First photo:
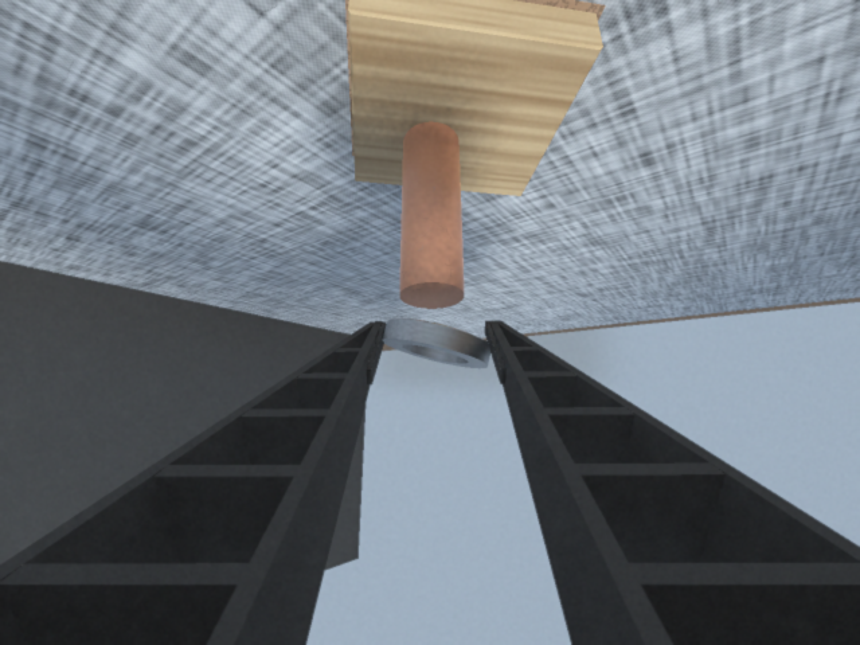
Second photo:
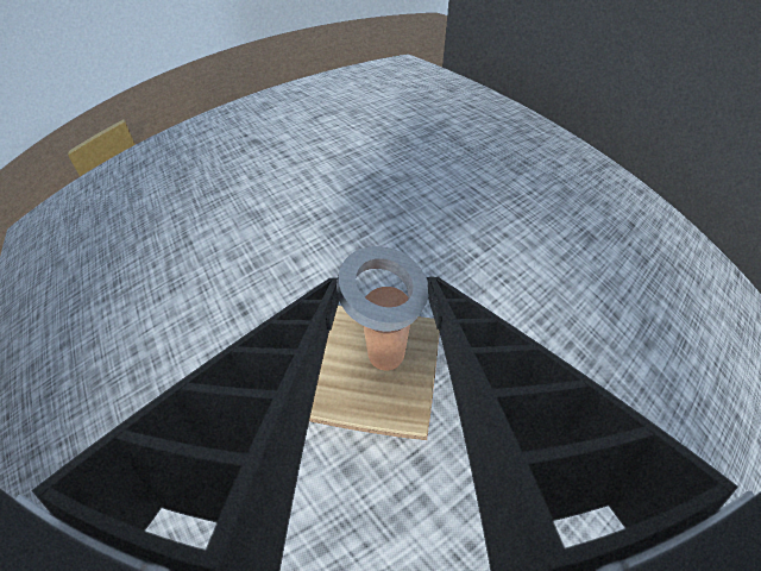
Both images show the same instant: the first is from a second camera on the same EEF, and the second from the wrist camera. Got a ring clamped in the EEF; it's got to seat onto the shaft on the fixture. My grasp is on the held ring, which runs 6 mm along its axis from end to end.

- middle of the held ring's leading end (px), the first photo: (439, 335)
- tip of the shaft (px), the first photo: (431, 296)
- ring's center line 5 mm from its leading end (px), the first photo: (435, 351)
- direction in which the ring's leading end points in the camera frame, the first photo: [0.24, -0.95, 0.21]
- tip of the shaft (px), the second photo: (386, 309)
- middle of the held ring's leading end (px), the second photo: (380, 291)
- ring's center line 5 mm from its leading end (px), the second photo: (384, 283)
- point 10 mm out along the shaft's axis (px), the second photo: (386, 298)
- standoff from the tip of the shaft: 0.0120 m
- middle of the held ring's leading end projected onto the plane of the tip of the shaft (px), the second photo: (381, 305)
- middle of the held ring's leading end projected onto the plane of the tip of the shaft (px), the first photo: (438, 298)
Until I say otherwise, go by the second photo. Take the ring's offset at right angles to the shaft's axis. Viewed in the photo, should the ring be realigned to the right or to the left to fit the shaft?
Right
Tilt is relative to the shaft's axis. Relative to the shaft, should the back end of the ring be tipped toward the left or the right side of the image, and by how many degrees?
Toward the left side, 14 degrees
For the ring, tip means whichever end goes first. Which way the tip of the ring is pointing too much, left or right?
It points too much to the left.
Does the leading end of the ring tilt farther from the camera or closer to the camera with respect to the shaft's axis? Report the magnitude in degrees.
8° closer
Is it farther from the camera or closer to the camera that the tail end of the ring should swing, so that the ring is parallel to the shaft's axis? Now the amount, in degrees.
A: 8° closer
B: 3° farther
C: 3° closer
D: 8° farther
A
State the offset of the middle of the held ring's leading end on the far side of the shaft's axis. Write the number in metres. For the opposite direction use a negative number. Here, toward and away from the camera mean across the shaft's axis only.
0.0018
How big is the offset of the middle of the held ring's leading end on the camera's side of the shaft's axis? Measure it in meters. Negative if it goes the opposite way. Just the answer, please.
-0.0018
